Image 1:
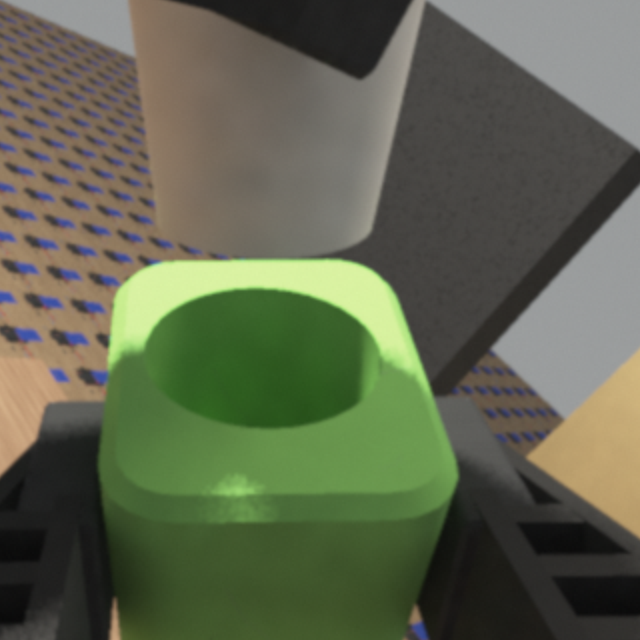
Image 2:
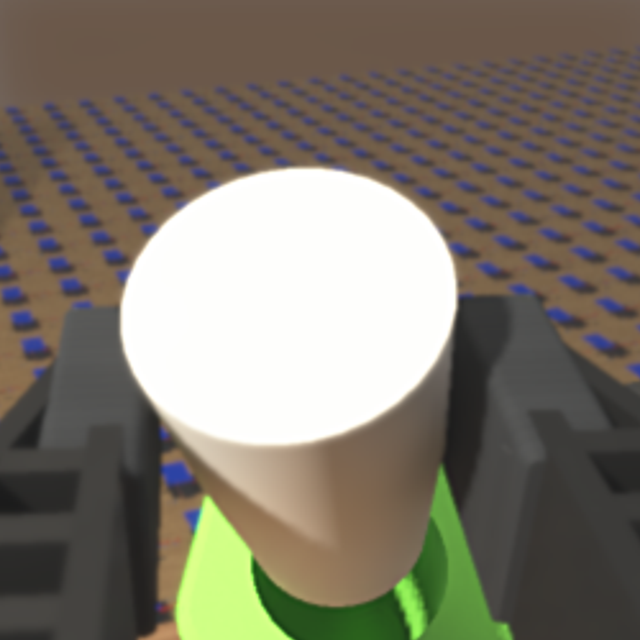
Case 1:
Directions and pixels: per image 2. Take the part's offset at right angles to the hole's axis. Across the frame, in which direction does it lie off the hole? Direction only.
left
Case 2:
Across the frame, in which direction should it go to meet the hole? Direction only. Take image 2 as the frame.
right
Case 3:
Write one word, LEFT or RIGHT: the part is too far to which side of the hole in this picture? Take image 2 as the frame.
LEFT
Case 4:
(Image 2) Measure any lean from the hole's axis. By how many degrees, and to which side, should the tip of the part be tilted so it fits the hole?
8.3° to the left
